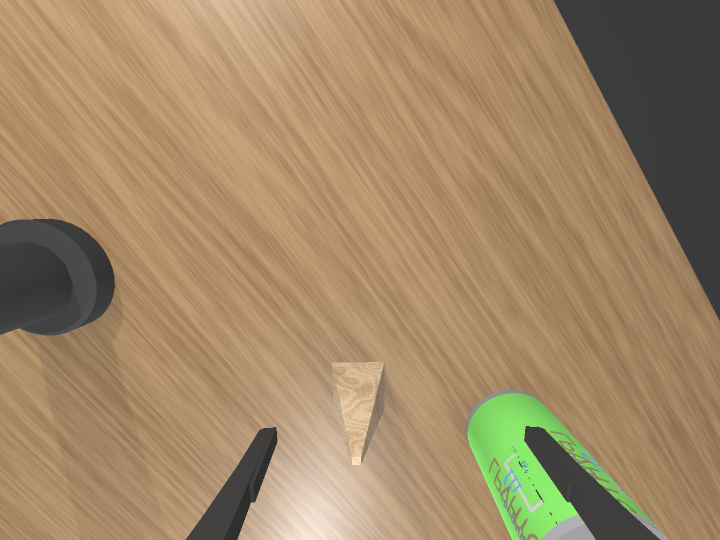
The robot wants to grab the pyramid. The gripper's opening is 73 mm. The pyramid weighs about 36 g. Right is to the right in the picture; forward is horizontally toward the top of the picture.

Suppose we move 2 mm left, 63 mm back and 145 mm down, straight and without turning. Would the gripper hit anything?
No

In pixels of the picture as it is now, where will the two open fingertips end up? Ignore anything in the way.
(329, 370) and (419, 370)

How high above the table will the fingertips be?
12 mm

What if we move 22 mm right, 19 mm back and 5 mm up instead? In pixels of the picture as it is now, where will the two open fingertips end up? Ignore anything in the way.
(352, 503) and (604, 503)

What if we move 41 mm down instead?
(304, 364) and (473, 363)
